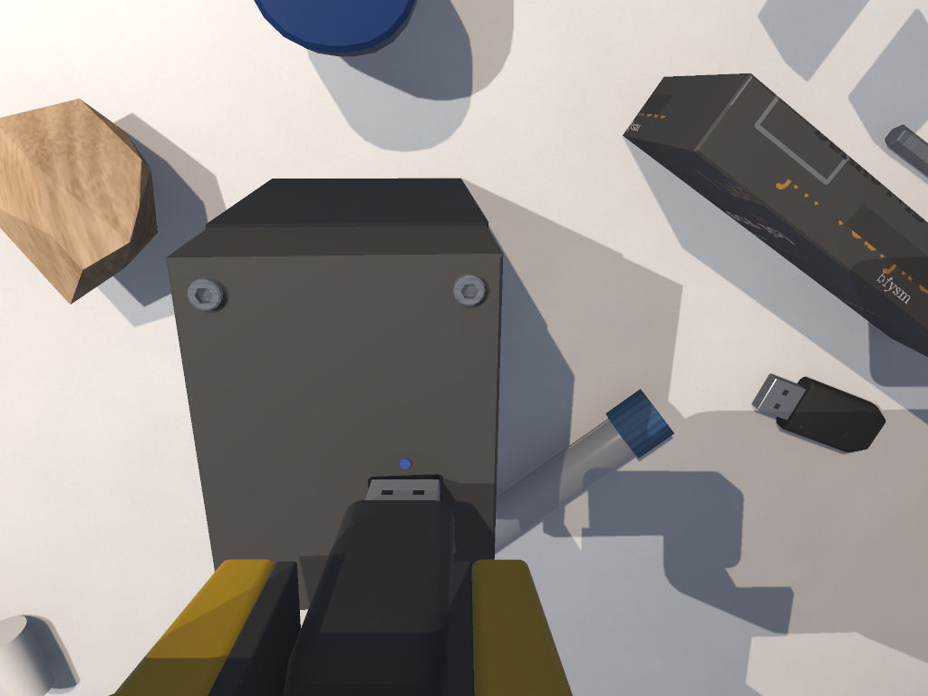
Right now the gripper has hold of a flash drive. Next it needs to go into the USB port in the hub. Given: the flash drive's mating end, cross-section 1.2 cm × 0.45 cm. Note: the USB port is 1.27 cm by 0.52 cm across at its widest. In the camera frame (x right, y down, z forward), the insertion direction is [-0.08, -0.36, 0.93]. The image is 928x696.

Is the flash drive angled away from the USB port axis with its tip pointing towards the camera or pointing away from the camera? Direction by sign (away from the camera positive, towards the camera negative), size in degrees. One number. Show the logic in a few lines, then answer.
If it were straight, the flash drive would be seen about 33° from end-on
It's seen about 25° from end-on
Its rear end leans 33 - 25 = 8° towards the camera, so its tip points away from the camera
=> 8
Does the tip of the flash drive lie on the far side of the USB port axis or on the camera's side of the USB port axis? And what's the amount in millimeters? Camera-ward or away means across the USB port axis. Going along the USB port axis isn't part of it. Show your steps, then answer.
Tip at (406, 490), USB port at (405, 489)
Gap along the axis ≈ 0.9 mm
Pushed straight in, it lands at (405, 487)
Its miss has a component of 1.6 px towards the camera
Scale that way ≈ 4.81 px/mm
Offset = 1.6 / 4.81 = 0.3 mm
=> Camera's side, 0.3 mm
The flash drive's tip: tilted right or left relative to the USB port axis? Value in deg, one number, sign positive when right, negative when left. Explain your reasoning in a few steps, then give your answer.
Tip at (406, 490)
30 mm back along its center line: (387, 585)
If it were straight, that would be at (406, 614)
The difference has a component of 19.3 px left
At about 7.47 px/mm, that's 19.3 / 7.47 = 2.6 mm
Its rear end leans asin(2.6 / 30) = 5° that way, so its tip points right
=> 5
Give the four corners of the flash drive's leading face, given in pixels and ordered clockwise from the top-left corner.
(371, 478), (439, 478), (439, 502), (372, 502)
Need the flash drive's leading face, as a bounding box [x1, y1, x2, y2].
[371, 478, 439, 502]
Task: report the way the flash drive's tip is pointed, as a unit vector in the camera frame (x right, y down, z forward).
[0.00, -0.21, 0.98]
